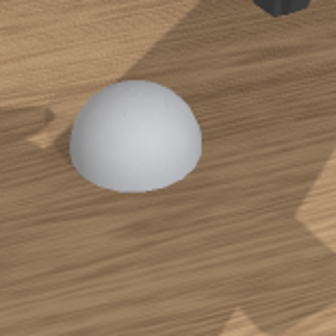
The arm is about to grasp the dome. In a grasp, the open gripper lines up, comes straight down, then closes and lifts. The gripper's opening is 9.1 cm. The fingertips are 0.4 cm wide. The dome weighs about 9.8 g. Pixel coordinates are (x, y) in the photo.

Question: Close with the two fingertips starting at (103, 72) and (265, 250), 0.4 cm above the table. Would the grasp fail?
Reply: No
